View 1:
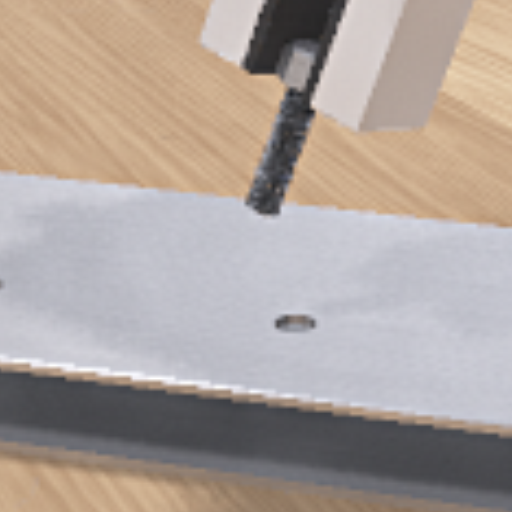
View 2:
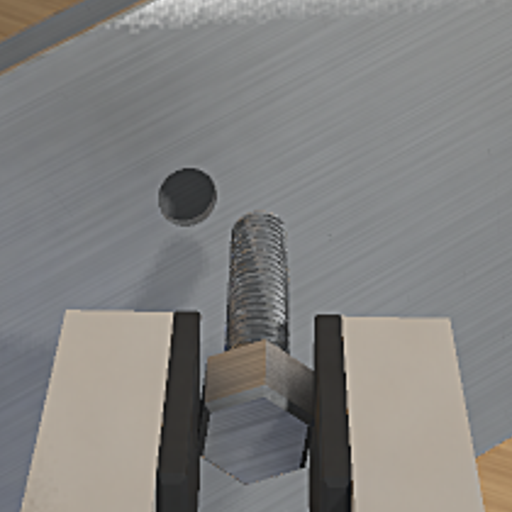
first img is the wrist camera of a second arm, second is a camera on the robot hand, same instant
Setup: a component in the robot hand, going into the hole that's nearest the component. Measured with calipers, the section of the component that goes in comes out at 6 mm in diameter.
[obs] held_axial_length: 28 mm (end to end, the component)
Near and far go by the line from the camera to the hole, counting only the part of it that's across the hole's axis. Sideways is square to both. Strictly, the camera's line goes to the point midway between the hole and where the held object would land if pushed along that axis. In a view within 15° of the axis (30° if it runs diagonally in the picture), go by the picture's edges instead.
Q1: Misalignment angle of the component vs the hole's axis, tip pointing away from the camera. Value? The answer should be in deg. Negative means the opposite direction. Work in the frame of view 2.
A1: -9

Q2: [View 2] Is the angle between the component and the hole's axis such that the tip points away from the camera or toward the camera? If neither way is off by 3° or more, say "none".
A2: toward

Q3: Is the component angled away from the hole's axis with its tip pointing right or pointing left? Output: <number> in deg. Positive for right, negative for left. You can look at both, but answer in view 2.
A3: 17

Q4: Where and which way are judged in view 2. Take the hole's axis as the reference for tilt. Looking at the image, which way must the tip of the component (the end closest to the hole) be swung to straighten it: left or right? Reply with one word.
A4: left

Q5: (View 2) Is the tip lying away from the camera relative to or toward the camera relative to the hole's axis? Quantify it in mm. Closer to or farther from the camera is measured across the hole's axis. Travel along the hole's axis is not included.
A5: toward, 1.2 mm
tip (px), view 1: [261, 209]
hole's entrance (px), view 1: [295, 323]
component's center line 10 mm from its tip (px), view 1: [281, 153]
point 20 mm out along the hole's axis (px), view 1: [295, 212]
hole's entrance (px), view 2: [187, 197]
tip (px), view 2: [259, 233]
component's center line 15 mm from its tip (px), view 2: [257, 334]
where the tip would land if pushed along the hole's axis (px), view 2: [224, 167]
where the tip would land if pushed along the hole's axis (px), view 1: [261, 322]
